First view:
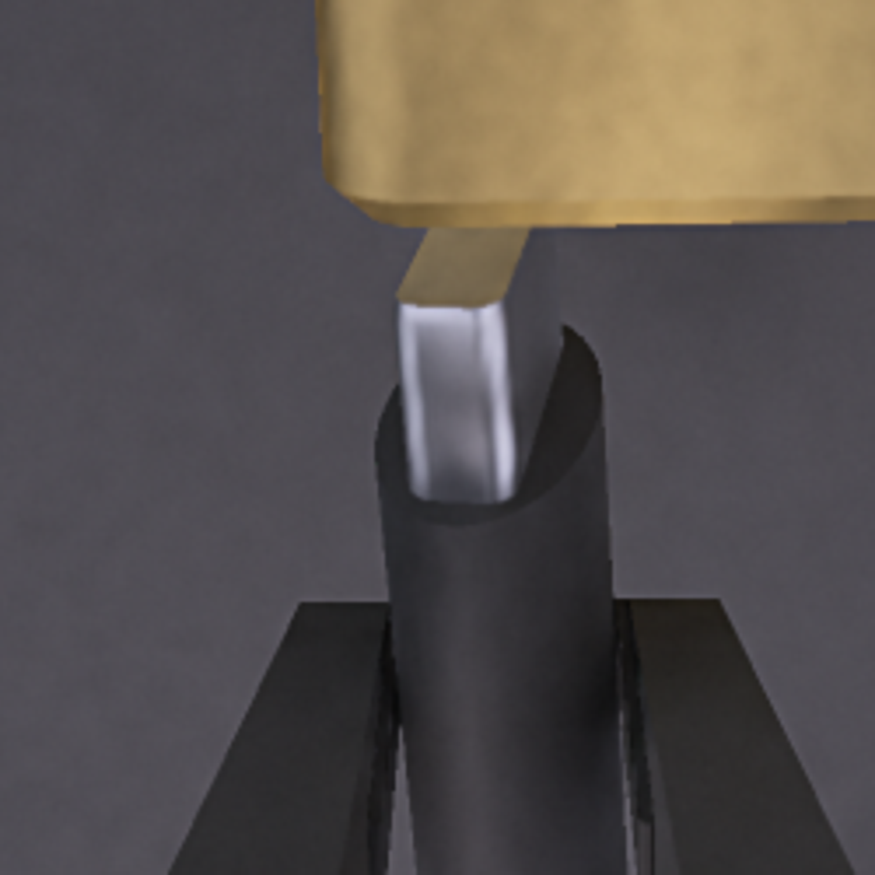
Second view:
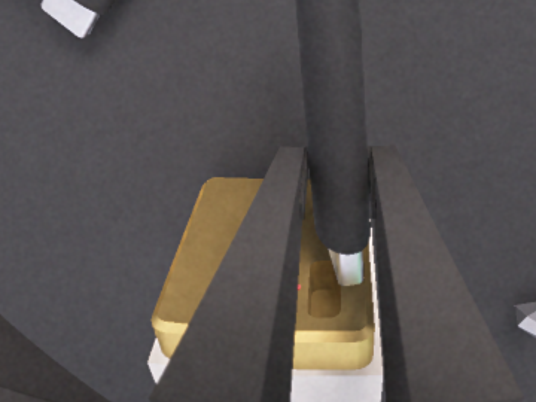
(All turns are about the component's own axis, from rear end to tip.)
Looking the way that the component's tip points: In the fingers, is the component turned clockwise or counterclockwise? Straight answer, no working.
counterclockwise
